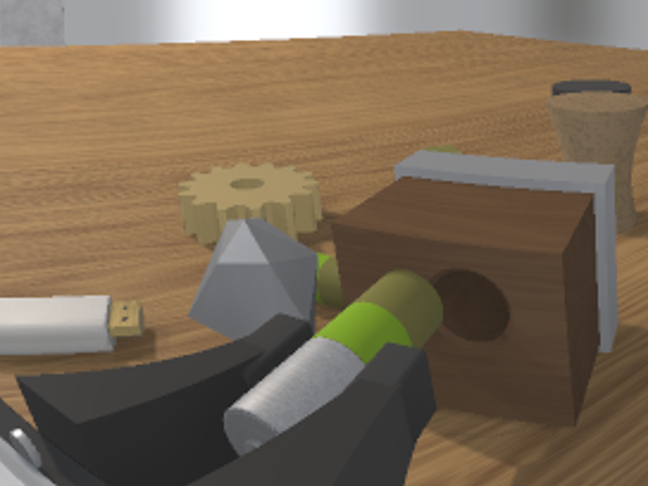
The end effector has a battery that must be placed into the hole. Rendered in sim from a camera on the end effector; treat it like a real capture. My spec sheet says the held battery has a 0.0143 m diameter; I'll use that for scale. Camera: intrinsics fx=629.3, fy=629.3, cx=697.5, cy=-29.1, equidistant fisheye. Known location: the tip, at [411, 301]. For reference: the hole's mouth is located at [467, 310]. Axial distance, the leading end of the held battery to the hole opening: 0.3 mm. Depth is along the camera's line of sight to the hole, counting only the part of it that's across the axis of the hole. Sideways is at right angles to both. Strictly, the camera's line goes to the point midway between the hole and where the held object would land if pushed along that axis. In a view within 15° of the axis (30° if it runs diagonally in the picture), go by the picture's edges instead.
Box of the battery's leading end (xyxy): [379, 269, 444, 332]
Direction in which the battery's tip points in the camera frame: [0.04, 0.01, 1.00]
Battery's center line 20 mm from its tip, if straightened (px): [364, 352]
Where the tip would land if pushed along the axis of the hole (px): [411, 300]

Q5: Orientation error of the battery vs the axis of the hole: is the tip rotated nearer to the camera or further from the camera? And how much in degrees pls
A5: 1° nearer

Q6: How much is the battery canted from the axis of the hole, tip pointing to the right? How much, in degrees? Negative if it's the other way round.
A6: 1

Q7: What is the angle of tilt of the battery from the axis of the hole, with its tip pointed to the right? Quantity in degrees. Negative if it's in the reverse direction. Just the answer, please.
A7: 1
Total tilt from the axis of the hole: 1°
